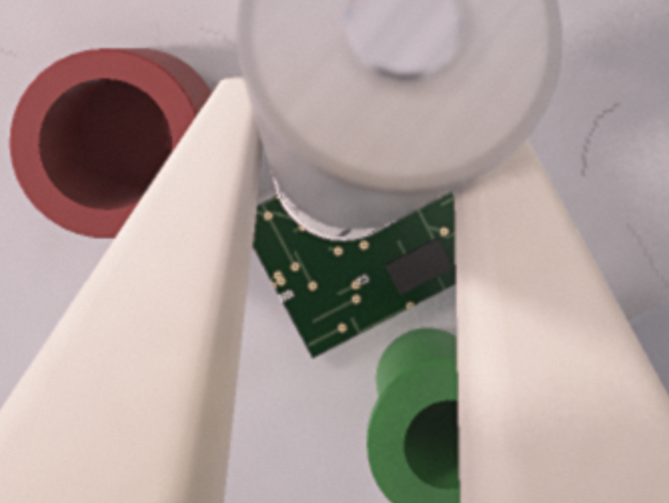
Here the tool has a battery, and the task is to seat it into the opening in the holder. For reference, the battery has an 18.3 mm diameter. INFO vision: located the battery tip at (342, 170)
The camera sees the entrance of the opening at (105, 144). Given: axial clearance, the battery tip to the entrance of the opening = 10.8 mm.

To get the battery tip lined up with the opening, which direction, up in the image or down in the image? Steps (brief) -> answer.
Tip at (342, 170), opening at (105, 144)
Gap along the axis ≈ 10.8 mm
Pushed straight in, it lands at (340, 158)
Its miss has a component of 15.6 px down in the image
Scale that way ≈ 6.87 px/mm
Offset = 15.6 / 6.87 = 2.3 mm
So: Up

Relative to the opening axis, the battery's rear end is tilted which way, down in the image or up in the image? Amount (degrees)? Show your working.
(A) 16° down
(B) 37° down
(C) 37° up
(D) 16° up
Tip at (342, 170)
50 mm back along its center line: (377, 87)
If it were straight, that would be at (367, 275)
The difference has a component of 184.0 px up in the image
At about 13.7 px/mm, that's 184.0 / 13.7 = 13.4 mm
Its rear end leans asin(13.4 / 50) = 16° that way, so its tip points down in the image
So: D

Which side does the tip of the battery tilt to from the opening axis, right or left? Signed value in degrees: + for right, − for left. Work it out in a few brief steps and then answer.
Tip at (342, 170)
50 mm back along its center line: (377, 87)
If it were straight, that would be at (367, 275)
The difference has a component of 10.9 px right
At about 13.77 px/mm, that's 10.9 / 13.77 = 0.8 mm
Its rear end leans asin(0.8 / 50) = 1° that way, so its tip points left
So: -1

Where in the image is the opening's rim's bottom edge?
(106, 210)

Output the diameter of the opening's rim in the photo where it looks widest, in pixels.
134 px

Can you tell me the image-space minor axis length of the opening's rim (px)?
130 px

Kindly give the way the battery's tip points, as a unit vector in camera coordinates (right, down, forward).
[-0.05, 0.21, 0.98]
